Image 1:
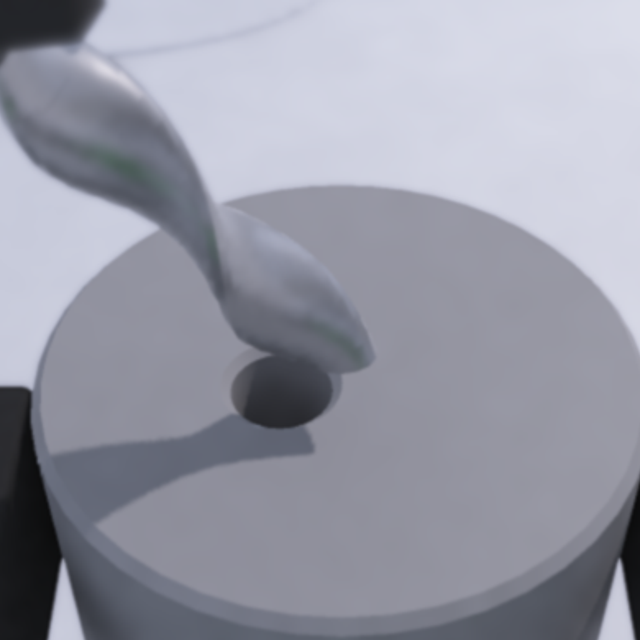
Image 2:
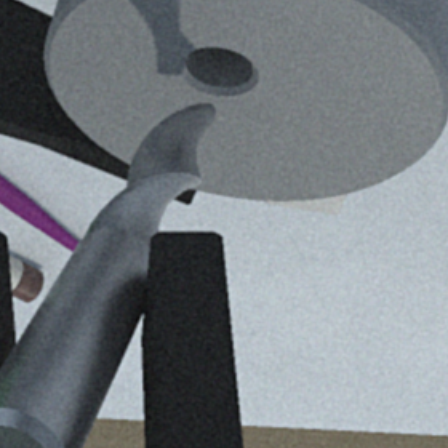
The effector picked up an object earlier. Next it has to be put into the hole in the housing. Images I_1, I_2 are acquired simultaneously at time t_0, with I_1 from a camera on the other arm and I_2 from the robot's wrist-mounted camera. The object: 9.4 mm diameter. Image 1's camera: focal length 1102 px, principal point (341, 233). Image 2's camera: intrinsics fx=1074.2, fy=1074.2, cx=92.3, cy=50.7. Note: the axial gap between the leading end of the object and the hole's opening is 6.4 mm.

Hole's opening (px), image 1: (281, 383)
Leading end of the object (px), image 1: (336, 352)
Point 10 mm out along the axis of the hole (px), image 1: (277, 304)
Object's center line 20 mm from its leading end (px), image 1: (195, 222)
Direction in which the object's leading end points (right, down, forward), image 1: [0.55, 0.57, 0.61]
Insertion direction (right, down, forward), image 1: [0.00, 0.79, 0.61]
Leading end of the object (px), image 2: (190, 125)
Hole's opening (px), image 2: (218, 72)
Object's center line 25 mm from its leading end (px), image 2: (151, 199)
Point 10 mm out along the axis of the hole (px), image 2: (208, 130)
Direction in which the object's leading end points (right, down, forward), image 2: [0.28, -0.30, 0.91]
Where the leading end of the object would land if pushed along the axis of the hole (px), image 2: (197, 89)
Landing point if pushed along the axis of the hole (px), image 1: (336, 401)

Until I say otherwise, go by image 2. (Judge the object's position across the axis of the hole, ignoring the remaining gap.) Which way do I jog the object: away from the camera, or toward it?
toward

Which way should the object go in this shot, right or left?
It should go right.

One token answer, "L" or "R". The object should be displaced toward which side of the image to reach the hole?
R

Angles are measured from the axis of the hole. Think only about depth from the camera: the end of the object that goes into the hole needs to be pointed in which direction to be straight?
Toward the camera

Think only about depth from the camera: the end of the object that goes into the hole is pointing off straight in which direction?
Away from the camera

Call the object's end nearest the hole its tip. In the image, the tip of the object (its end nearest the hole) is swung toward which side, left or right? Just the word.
right

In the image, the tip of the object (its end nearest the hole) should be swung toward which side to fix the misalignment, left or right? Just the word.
left
